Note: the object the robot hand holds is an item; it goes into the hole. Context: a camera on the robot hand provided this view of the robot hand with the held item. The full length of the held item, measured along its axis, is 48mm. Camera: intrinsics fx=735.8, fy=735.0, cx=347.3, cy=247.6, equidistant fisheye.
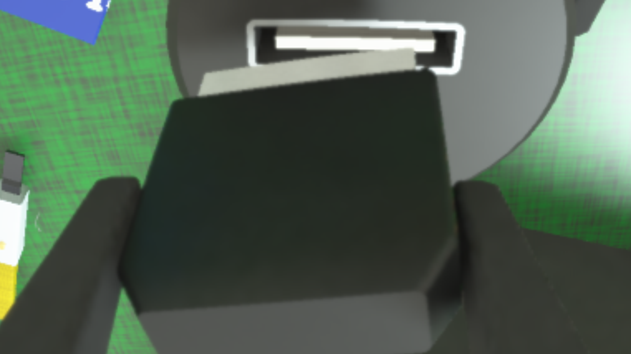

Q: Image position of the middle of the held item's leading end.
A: (310, 76)

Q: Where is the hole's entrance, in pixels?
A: (355, 46)

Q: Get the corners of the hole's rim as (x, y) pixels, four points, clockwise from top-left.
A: (253, 25), (457, 30), (453, 68), (255, 64)

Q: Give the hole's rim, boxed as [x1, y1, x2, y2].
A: [253, 25, 457, 68]

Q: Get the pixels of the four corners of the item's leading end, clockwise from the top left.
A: (205, 72), (413, 45), (417, 83), (216, 107)

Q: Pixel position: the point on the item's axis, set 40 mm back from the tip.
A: (289, 276)

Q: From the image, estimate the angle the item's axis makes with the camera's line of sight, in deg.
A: 33°

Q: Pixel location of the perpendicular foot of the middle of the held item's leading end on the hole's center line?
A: (356, 72)

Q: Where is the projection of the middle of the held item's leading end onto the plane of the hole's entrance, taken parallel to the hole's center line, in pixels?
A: (312, 50)

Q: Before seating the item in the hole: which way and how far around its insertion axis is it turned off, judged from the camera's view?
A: counterclockwise 10°

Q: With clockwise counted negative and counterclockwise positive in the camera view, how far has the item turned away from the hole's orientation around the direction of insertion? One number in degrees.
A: +10°

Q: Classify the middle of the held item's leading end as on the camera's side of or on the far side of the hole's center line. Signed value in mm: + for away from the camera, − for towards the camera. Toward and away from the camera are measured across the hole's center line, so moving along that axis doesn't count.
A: 0.8

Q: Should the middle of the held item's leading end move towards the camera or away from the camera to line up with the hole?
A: Towards

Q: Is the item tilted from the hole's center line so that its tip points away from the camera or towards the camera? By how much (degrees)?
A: Towards, 1°

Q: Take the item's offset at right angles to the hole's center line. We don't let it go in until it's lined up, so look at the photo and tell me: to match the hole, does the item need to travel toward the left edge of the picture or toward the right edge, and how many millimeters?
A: Toward the right edge, 6.7 mm

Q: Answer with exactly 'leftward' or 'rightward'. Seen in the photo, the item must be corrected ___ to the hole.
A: rightward

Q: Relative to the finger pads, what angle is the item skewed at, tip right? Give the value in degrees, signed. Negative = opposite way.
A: 1

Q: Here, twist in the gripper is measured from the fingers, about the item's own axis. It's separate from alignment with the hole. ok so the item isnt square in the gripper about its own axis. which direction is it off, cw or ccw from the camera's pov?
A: ccw

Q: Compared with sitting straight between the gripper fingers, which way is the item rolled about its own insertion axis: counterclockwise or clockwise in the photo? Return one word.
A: counterclockwise

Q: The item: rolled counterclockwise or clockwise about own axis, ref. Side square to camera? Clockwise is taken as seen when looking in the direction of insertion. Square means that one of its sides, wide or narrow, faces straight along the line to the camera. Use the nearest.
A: Counterclockwise

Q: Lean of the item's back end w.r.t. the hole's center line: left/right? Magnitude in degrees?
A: Left, 1°

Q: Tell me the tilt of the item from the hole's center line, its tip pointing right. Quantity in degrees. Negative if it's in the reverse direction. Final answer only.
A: 1
